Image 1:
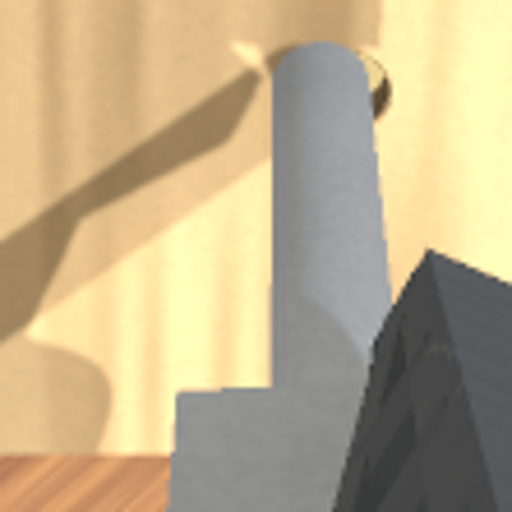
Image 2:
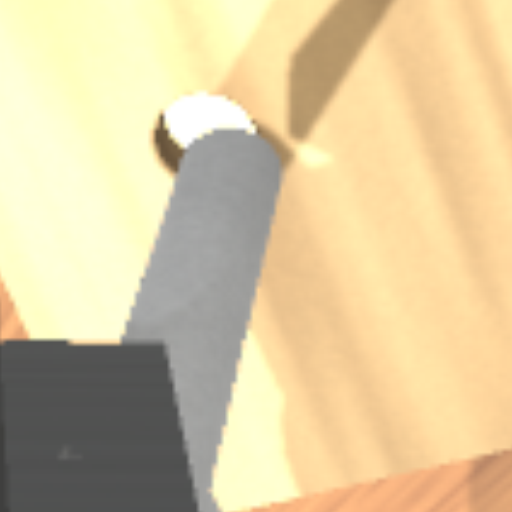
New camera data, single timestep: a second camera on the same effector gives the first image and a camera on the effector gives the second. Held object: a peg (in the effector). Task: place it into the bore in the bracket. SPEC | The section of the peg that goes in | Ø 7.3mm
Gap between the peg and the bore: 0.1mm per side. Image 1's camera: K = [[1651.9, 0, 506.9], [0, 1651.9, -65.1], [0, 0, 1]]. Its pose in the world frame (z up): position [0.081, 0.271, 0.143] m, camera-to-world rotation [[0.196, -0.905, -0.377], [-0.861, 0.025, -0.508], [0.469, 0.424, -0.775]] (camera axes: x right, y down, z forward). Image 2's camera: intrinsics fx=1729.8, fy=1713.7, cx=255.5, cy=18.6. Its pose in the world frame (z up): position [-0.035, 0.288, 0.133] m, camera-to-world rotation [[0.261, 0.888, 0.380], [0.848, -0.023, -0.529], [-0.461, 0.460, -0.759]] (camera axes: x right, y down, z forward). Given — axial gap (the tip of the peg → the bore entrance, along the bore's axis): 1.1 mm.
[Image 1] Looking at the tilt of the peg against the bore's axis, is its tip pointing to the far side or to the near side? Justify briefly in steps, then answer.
If it were straight, the peg would be seen about 31° from end-on
It's seen about 29° from end-on
Its tail end leans 31 - 29 = 2° to the near side, so its tip points to the far side
So: Far side
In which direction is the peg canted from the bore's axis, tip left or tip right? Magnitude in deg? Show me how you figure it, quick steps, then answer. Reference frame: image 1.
Tip at (320,79)
30 mm back along its center line: (333,326)
If it were straight, that would be at (323,339)
The difference has a component of 10.2 px right
At about 16.88 px/mm, that's 10.2 / 16.88 = 0.6 mm
Its tail end leans asin(0.6 / 30) = 1° that way, so its tip points left
So: 1° left
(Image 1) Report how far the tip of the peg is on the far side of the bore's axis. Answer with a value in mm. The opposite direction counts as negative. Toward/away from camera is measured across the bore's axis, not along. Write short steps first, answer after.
Image 1: tip at (320,79), bore at (340,94)
Image 2: tip at (233,166), bore at (205,142)
Let g be the gap along the axis, d the offset away from image 1's camera, and s the offset to the right in image 1
s ≈ -1.5 mm
In image 1 it looks -1.2 mm out along the axis: 0.52 g + 0.85 d + 0.01 s = -1.2
In image 2 it looks 1.0 mm out along the axis: 0.47 g - 0.66 d + 0.59 s = 1.0
Solving: g = 1.1 mm, d = -2.1 mm
So: -2.1
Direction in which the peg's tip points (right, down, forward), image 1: [-0.13, -0.41, 0.90]
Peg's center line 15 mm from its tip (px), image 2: (201,279)
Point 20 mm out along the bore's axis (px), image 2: (157,284)
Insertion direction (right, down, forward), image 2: [0.12, -0.38, 0.92]
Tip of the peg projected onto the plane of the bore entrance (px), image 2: (235,159)
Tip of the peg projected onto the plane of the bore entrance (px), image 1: (320,72)
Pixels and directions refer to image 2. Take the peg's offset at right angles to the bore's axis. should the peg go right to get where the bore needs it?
no
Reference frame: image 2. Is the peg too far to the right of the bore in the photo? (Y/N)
Y
